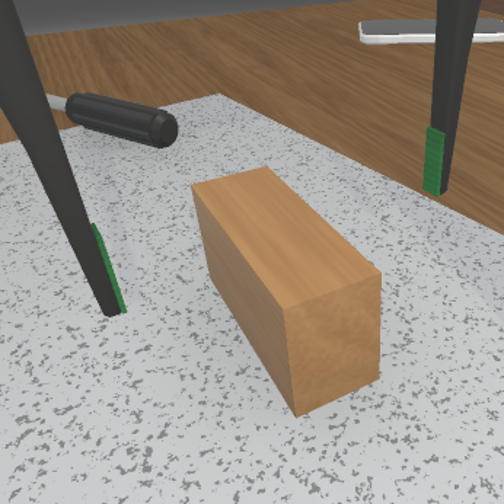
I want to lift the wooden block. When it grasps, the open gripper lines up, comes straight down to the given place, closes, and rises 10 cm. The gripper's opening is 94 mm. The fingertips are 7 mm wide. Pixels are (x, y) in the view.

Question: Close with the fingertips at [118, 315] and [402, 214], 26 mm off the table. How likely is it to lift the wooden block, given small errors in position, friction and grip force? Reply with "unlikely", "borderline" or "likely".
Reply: likely
